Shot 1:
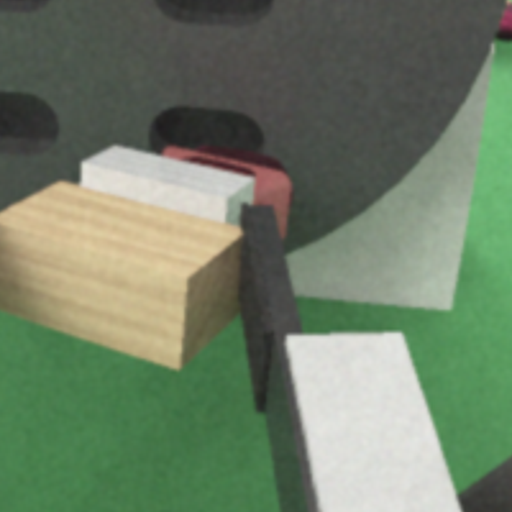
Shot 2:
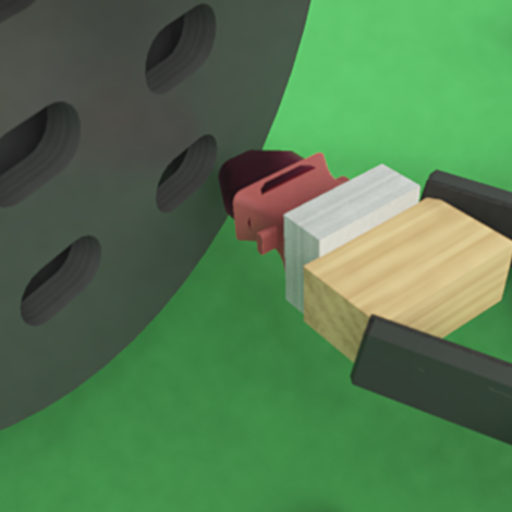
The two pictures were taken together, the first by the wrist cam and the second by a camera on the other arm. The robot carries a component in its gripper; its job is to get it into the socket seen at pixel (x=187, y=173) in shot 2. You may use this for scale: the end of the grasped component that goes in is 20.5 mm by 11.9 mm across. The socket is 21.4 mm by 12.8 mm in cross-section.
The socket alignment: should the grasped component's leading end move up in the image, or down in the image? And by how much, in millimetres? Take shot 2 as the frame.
5.4 mm down

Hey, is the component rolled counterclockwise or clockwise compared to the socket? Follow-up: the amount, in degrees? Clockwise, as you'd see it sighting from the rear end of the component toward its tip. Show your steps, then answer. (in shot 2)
Across its tip, its midline runs from (218, 177) to (259, 158)
Matched to the socket, that would run from (218, 177) to (259, 158)
So it's rolled about 0°
Answer: 0 degrees

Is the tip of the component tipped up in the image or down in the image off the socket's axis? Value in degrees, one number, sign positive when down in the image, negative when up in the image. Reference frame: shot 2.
-9

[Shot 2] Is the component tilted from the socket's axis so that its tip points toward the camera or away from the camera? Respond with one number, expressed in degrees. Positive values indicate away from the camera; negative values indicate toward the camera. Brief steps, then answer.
If it were straight, the component would be seen about 64° from end-on
It's seen about 46° from end-on
Its rear end leans 64 - 46 = 18° toward the camera, so its tip points away from the camera
Answer: 18

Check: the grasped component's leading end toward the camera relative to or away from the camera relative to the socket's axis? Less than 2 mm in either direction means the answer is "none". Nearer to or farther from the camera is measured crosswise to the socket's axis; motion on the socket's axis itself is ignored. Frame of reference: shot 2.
away

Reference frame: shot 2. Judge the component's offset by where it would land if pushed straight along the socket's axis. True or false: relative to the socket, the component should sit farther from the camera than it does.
False

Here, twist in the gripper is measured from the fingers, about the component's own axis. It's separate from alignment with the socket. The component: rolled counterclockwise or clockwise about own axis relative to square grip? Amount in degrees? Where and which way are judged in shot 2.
3 degrees clockwise

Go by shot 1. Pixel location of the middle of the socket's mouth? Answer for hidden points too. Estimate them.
(206, 141)

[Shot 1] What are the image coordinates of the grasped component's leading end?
(256, 170)

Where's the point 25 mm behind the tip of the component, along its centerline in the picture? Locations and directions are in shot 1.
(193, 214)

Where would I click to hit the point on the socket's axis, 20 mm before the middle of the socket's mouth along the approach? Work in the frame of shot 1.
(191, 189)

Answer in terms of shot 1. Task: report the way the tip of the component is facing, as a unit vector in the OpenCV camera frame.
[0.51, -0.27, 0.82]

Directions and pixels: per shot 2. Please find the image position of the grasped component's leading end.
(239, 167)

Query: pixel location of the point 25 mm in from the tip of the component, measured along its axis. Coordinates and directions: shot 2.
(315, 220)

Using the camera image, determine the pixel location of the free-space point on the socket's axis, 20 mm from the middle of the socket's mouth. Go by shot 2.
(267, 209)

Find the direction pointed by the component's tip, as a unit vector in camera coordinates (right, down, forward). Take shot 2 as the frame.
[-0.56, -0.53, 0.63]

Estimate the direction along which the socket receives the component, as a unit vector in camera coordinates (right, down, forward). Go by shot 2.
[-0.80, -0.43, 0.41]

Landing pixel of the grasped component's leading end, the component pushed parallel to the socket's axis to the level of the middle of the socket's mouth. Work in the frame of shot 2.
(214, 157)

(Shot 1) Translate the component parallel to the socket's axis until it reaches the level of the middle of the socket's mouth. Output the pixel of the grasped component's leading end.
(259, 155)

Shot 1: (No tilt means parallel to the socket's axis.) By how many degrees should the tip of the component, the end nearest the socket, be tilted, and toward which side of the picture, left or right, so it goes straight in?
20° to the left

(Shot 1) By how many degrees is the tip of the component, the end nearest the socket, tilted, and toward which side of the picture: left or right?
20° to the right
